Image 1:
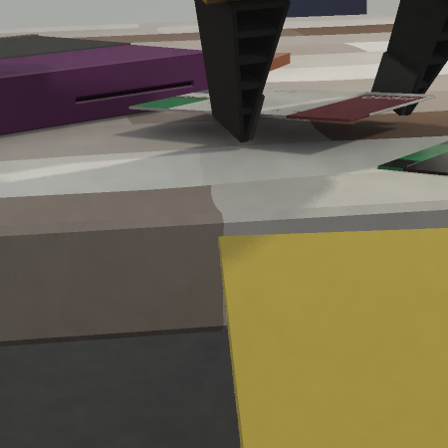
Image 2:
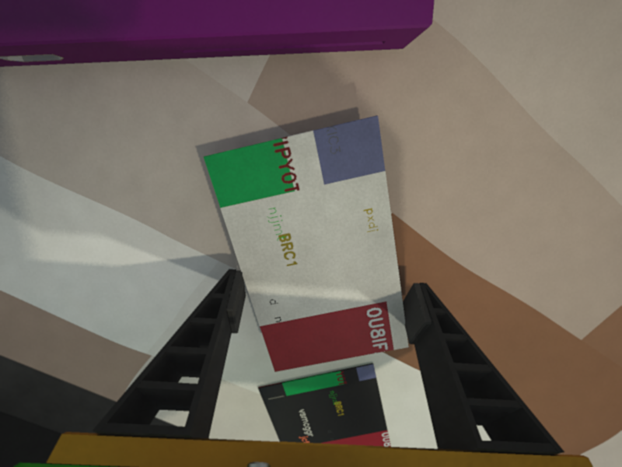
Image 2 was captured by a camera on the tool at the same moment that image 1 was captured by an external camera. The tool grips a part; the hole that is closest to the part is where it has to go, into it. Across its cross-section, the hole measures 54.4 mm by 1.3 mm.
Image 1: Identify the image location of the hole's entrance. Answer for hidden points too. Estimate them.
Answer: (137, 91)

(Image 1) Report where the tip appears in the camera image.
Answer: (179, 96)

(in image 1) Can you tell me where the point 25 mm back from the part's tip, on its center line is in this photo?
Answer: (236, 99)

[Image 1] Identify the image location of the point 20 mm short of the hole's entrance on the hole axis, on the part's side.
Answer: (173, 96)

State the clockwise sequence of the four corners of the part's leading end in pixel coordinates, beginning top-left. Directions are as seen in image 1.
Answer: (131, 105), (222, 86), (222, 88), (131, 108)

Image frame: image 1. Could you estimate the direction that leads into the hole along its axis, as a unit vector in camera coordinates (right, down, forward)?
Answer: [-0.69, -0.16, 0.70]

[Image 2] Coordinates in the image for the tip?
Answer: (289, 136)

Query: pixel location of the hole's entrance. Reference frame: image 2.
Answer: (283, 47)

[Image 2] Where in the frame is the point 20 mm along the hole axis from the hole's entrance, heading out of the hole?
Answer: (288, 125)

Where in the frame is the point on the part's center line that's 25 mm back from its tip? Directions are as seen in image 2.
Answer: (307, 214)

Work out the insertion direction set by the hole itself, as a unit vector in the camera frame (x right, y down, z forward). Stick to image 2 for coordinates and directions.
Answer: [-0.04, -0.94, -0.34]

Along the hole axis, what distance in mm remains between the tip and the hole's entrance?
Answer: 23 mm

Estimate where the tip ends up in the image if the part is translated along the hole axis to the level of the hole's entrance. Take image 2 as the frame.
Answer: (283, 47)

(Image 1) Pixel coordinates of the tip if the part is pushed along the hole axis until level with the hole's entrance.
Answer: (137, 91)

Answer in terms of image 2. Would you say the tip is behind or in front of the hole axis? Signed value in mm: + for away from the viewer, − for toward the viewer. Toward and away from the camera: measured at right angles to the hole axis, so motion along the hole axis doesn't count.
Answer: 0

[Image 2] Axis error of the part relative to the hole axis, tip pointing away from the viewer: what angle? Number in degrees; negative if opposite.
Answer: 1.6

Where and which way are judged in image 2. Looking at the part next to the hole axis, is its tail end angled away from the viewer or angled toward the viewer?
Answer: Toward

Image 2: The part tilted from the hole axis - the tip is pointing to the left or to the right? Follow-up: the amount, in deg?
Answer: 10.0° left

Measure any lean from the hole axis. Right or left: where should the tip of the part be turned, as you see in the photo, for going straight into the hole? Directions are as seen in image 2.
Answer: right

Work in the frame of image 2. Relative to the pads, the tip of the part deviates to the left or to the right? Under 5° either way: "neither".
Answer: Left
